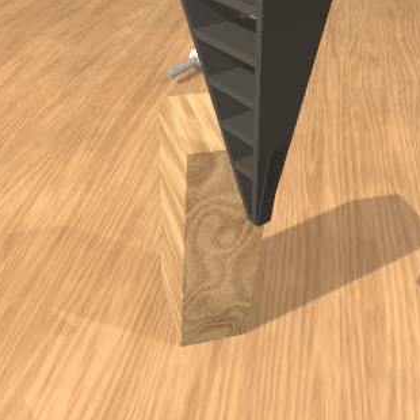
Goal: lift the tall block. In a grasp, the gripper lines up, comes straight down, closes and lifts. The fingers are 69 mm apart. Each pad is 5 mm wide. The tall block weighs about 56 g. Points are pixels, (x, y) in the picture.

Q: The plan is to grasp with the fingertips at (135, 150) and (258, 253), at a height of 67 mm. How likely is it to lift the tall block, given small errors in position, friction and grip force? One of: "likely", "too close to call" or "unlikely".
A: likely
